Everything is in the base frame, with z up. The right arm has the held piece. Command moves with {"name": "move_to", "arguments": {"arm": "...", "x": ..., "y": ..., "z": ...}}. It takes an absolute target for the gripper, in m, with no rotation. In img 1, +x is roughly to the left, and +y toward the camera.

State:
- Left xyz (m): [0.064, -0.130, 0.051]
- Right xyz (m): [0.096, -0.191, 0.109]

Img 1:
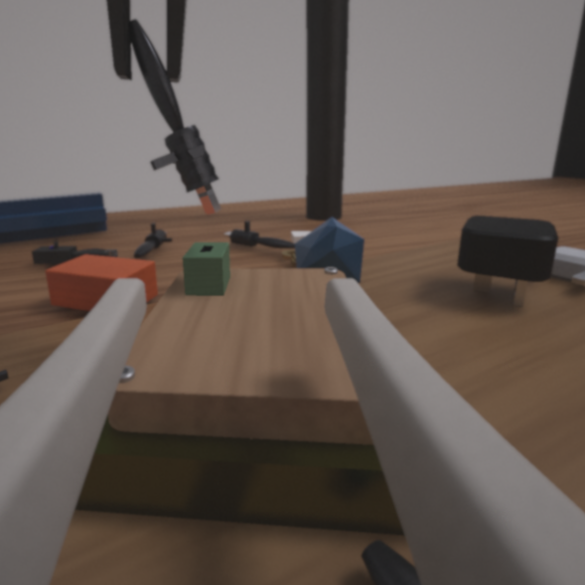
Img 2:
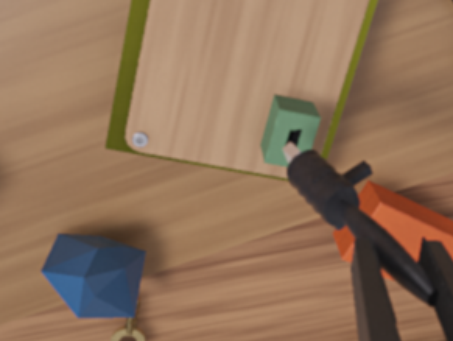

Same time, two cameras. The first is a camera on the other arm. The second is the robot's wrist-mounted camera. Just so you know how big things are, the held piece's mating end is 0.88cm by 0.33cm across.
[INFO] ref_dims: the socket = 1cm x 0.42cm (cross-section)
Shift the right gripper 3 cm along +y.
{"name": "move_to", "arguments": {"arm": "right", "x": 0.096, "y": -0.161, "z": 0.109}}
